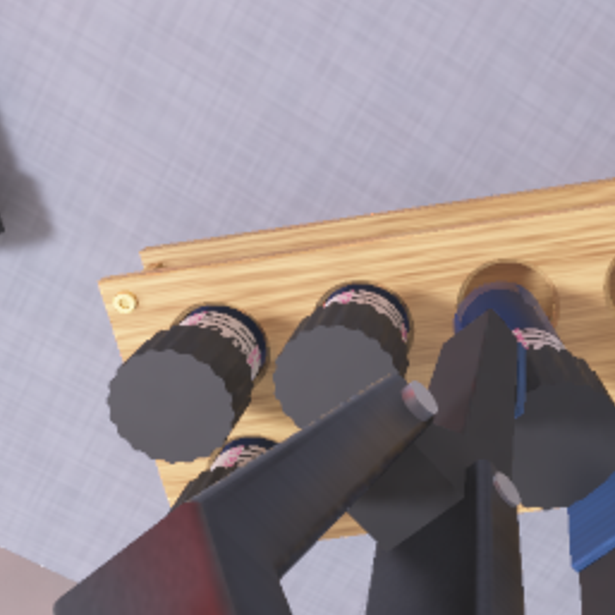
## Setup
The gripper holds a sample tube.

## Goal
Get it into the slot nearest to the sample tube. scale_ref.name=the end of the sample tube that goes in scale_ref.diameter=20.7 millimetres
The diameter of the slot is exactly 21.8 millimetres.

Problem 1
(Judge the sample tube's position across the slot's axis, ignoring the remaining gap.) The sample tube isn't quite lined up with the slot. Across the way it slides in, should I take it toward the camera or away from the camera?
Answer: toward
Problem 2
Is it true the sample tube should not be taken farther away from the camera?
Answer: Yes
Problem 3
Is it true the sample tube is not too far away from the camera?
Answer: No
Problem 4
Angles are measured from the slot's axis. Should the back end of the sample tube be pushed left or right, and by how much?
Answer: Left, 13°
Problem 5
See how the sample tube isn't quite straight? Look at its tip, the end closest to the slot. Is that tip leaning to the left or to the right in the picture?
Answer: Left
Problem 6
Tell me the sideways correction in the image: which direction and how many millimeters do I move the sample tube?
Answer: Right, 2.2 mm
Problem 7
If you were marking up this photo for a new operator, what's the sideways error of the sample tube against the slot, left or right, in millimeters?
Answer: Left, 2.2 mm
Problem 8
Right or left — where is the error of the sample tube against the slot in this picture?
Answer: Left
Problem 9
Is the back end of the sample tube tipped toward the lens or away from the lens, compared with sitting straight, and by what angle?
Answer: Away from the lens, 2°
